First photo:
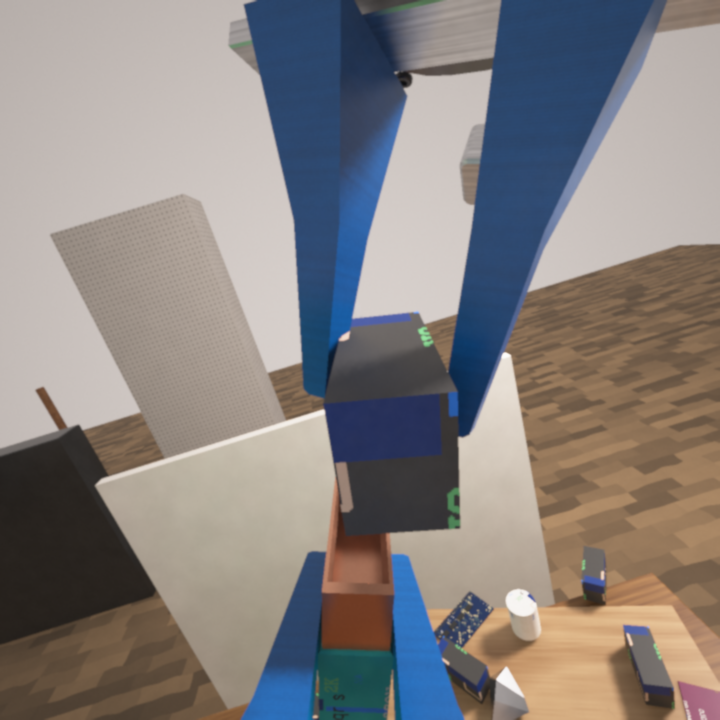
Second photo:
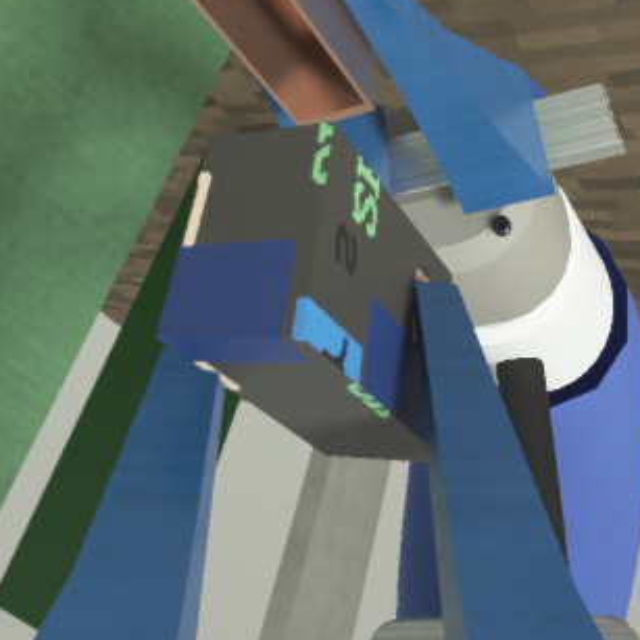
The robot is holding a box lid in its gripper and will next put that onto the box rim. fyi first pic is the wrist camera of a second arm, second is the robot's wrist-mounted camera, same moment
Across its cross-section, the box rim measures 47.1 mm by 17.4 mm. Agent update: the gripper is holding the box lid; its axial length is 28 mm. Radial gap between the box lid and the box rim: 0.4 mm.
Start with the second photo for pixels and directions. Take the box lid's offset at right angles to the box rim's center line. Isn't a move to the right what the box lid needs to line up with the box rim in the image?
No

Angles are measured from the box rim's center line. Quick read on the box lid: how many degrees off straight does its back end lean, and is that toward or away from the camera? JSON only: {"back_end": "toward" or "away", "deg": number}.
{"back_end": "away", "deg": 4.1}

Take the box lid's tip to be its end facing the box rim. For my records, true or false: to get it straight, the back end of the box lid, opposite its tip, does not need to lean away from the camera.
True

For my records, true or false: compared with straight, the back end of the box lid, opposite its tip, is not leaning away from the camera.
False

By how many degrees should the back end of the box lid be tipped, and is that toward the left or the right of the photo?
7.3°, toward the right.

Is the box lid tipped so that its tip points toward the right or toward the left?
Its tip points toward the right.

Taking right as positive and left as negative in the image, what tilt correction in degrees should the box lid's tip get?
-7.3°

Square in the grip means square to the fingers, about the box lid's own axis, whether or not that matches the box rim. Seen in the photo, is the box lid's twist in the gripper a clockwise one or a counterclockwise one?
It's a counterclockwise twist.

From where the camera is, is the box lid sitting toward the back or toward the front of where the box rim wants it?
back

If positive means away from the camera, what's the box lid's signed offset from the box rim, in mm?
+3.3 mm

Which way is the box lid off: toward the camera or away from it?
Away from the camera, 3.3 mm.
